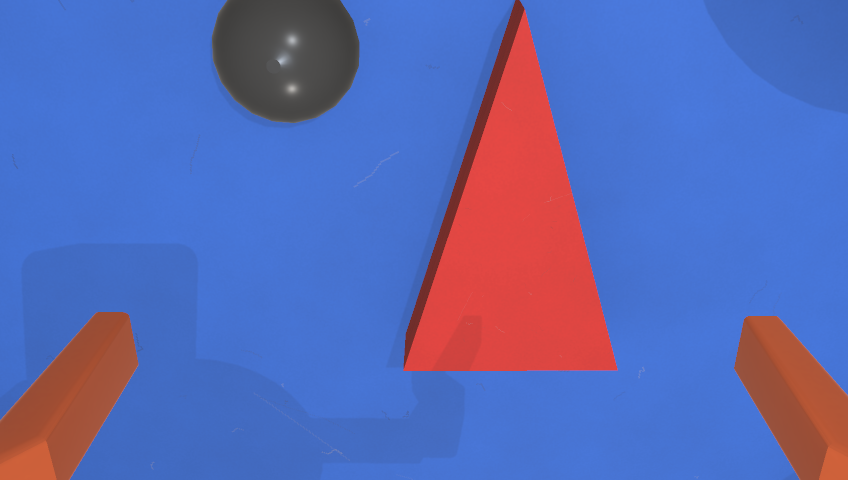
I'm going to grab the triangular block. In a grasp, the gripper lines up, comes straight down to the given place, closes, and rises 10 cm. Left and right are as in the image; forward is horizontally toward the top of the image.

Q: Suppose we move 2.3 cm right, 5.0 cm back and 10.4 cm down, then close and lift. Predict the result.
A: The fingers miss it, and close on air.

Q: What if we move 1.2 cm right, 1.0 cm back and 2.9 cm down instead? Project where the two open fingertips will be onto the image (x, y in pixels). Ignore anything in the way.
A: [268, 300] and [742, 303]

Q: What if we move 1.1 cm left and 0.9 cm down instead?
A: [80, 308] and [643, 311]

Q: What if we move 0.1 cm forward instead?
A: [133, 336] and [739, 340]
